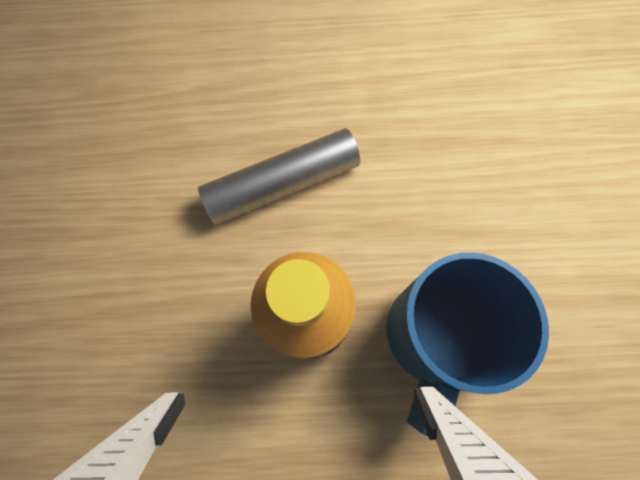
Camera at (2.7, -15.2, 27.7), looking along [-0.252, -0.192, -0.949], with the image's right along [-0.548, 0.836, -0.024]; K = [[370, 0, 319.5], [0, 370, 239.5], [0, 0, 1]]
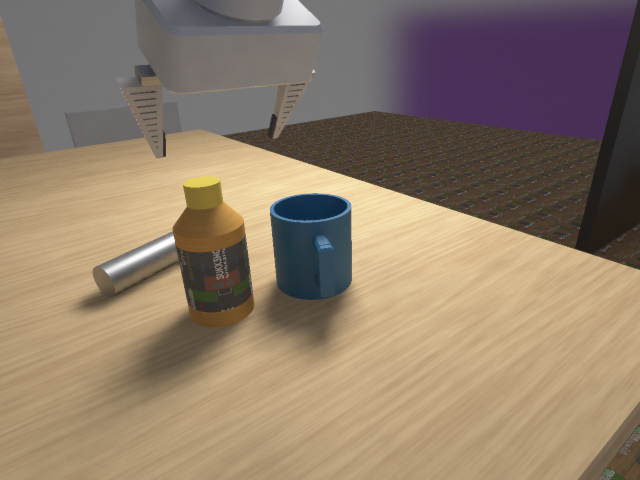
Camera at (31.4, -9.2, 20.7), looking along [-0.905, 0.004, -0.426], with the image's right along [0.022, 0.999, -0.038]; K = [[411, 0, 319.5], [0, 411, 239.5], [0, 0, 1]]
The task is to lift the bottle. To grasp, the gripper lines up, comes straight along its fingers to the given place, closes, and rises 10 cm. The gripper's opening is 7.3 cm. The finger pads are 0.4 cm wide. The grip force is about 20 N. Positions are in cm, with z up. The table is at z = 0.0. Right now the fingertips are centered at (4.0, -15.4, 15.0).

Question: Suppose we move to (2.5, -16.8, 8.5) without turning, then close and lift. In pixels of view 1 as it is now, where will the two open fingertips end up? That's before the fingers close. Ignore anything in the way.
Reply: (230, 343) and (376, 339)

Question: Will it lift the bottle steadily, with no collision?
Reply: No
